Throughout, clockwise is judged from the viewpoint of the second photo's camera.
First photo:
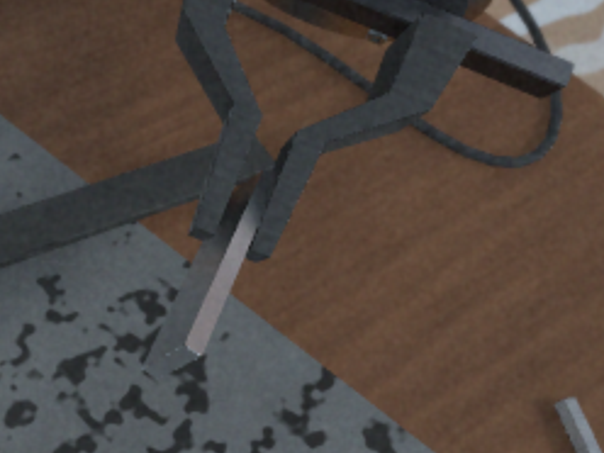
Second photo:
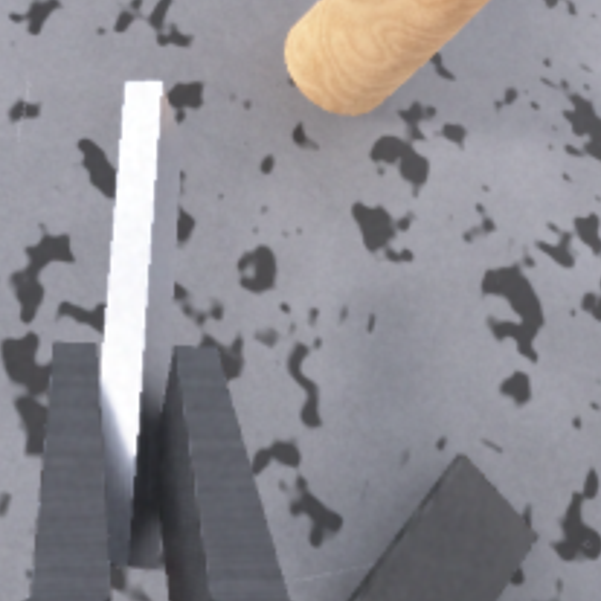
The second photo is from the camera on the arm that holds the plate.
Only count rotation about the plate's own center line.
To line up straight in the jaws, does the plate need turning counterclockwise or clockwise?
Clockwise
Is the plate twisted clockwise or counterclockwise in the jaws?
Counterclockwise
